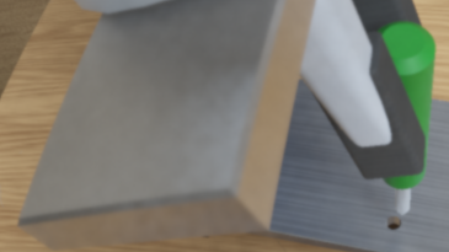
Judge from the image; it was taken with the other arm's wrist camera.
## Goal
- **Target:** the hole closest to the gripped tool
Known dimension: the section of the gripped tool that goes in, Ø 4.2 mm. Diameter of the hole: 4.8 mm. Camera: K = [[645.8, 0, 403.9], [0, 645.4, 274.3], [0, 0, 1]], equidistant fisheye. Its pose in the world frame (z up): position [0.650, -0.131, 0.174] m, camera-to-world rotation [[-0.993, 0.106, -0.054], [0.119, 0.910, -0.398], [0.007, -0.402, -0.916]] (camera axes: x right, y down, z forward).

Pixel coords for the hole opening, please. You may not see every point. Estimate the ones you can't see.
[393, 222]

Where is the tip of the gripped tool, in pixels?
[402, 214]

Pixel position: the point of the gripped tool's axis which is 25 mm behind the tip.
[402, 182]

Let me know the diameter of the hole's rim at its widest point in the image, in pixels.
16

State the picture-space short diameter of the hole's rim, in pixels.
14

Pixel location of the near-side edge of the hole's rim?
[393, 229]

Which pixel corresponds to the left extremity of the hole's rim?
[385, 223]

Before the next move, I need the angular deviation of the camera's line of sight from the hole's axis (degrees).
28

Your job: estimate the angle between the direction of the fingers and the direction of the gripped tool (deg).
19

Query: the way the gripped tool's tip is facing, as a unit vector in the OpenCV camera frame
[0.00, 0.24, 0.97]

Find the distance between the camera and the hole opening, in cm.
20.1 cm

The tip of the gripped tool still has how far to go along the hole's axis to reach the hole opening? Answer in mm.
7.7 mm

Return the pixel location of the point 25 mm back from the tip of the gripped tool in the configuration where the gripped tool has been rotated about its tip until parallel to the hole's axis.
[402, 168]

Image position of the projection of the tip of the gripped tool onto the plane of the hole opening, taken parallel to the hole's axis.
[402, 226]

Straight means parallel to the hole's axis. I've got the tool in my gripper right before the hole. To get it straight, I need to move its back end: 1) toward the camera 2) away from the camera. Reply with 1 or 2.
2

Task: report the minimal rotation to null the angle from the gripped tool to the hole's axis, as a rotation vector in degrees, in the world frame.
[10, -1, 0]

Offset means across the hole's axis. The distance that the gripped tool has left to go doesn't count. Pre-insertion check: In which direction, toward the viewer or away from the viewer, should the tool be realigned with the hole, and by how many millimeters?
Away from the viewer, 1.1 mm

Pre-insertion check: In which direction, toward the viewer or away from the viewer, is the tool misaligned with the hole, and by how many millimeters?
Toward the viewer, 1.1 mm

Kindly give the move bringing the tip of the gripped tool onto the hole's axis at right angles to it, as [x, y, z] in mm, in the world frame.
[2.6, -1.4, 0.0]
